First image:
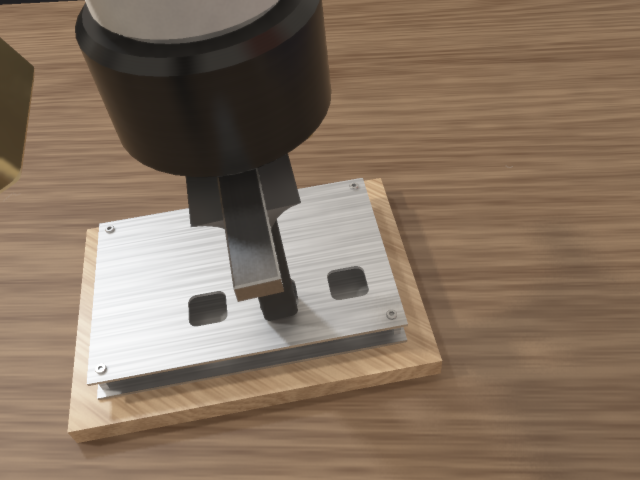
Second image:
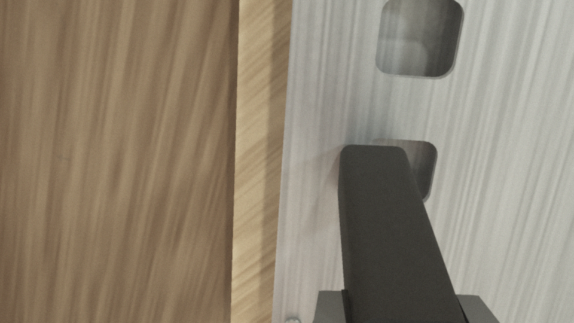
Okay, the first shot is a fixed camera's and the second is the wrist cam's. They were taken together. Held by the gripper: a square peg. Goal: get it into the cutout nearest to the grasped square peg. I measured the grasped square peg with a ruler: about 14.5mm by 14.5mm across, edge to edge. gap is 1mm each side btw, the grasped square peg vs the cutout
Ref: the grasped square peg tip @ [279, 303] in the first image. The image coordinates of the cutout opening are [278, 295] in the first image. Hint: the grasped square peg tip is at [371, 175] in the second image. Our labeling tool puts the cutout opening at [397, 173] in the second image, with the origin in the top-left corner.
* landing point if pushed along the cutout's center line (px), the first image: [279, 306]
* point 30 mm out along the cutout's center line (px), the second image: [422, 249]
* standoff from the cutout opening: 2.2 mm
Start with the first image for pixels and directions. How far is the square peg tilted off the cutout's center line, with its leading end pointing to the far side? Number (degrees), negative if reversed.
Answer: 1
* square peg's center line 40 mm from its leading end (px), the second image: [392, 283]
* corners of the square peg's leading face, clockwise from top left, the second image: [340, 143], [407, 146], [401, 205], [336, 203]
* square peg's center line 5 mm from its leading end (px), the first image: [277, 297]
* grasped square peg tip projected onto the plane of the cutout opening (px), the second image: [370, 171]
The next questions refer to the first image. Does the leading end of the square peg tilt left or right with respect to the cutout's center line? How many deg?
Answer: right, 2°
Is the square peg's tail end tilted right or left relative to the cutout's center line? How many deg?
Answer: left, 2°
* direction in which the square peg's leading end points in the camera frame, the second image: [0.05, -0.40, 0.91]
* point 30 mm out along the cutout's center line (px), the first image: [268, 251]
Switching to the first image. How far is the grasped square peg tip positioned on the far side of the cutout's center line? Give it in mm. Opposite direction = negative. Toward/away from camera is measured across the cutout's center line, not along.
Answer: -6.1
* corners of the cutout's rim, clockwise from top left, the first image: [257, 283], [294, 277], [299, 307], [261, 314]
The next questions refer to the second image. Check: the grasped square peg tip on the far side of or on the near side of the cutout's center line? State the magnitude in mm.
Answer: near side, 2.3 mm
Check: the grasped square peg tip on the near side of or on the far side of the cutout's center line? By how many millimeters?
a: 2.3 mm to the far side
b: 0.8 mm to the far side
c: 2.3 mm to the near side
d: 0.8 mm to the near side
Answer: c
